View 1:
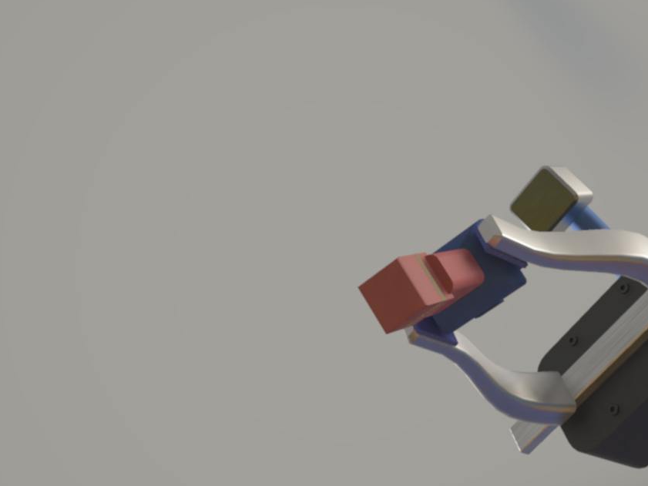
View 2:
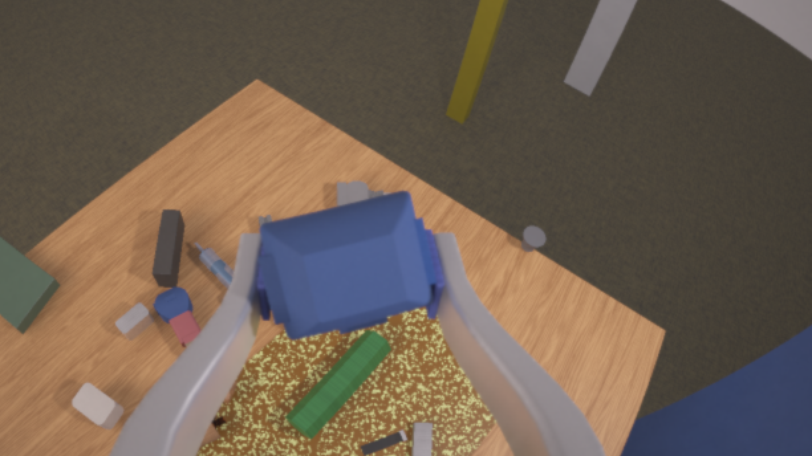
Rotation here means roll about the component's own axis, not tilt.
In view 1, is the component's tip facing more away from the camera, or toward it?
Toward

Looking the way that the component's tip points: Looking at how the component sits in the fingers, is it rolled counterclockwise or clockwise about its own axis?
Counterclockwise

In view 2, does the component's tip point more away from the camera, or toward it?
Away
